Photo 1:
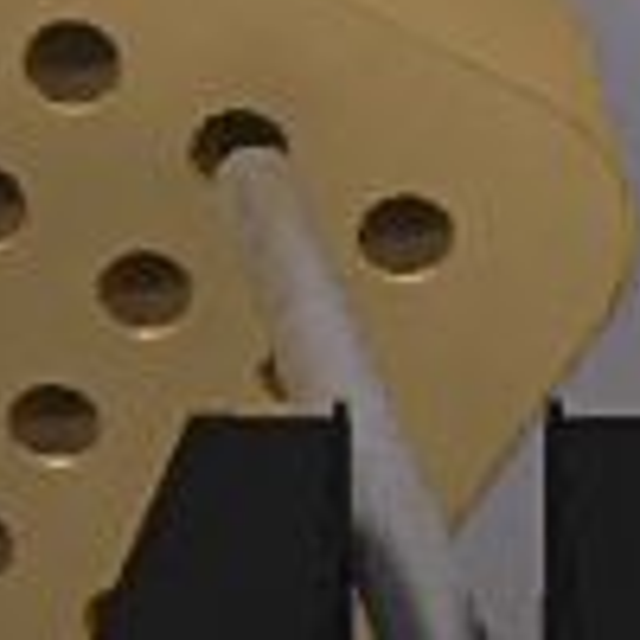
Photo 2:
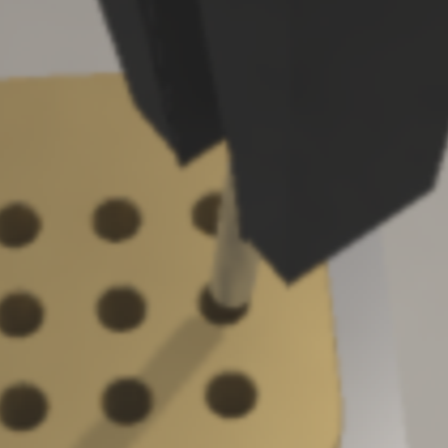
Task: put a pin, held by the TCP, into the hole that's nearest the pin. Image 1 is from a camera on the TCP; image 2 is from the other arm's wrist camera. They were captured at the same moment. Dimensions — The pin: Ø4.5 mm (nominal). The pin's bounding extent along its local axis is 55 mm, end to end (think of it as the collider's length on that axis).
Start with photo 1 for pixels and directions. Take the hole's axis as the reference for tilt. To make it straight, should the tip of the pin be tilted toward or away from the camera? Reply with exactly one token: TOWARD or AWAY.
AWAY
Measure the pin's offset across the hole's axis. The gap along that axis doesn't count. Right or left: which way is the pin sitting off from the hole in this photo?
right
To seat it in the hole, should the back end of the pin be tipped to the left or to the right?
left
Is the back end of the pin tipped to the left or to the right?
right
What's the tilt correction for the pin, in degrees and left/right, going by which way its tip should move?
10° right
